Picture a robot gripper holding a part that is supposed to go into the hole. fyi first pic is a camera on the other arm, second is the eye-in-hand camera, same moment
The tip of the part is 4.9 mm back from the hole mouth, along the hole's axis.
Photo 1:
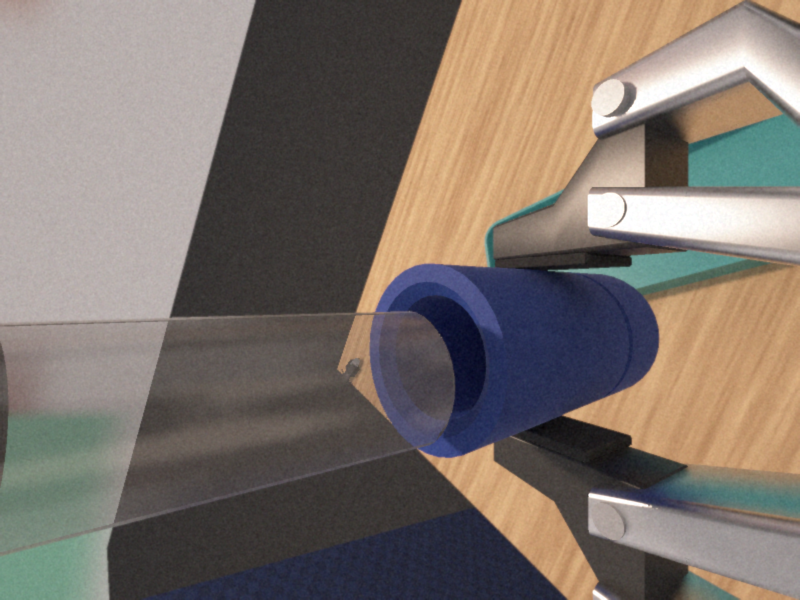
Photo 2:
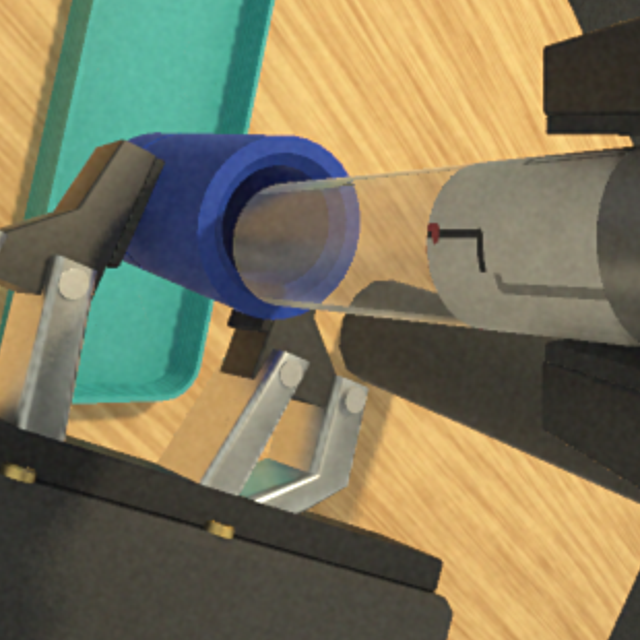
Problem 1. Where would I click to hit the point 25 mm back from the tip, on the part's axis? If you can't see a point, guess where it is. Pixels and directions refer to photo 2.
[391, 244]
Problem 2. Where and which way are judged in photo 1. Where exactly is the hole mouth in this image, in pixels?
[426, 358]
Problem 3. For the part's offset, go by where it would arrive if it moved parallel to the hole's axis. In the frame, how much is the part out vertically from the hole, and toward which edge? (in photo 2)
2.5 mm, toward the bottom edge
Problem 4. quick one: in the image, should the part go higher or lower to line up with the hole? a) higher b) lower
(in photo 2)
a
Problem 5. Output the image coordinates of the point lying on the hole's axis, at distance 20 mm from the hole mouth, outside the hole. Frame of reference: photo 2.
[355, 242]
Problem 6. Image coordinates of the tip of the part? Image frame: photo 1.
[415, 376]
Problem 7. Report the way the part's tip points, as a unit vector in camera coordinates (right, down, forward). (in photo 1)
[0.83, 0.01, 0.56]
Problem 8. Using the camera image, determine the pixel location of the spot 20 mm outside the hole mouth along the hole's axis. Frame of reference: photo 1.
[302, 377]
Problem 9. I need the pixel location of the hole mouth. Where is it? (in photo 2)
[283, 226]
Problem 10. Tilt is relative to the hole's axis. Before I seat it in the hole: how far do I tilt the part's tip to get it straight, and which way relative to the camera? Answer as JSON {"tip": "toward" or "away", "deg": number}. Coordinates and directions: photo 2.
{"tip": "away", "deg": 2}
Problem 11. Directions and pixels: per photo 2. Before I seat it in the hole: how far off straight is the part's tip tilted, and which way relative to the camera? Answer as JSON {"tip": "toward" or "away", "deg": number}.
{"tip": "toward", "deg": 2}
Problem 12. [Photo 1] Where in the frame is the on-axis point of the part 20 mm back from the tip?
[263, 397]
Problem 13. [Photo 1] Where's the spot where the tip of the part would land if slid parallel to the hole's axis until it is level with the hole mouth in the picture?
[440, 371]
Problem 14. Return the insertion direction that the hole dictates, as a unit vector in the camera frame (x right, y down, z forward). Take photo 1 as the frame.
[0.75, 0.00, 0.66]
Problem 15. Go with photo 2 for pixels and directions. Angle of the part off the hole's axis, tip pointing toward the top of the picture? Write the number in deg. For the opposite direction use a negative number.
-7
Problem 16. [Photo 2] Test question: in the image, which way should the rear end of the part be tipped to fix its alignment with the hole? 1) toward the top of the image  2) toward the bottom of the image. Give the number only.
2
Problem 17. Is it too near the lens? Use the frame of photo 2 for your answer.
Yes
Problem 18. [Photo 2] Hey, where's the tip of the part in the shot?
[283, 244]
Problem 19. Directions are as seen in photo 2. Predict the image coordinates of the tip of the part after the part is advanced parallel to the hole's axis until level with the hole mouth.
[267, 240]
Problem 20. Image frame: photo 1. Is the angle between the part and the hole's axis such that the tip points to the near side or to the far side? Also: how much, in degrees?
7° to the near side
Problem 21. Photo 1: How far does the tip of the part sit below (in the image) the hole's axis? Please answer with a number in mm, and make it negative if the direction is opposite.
2.2
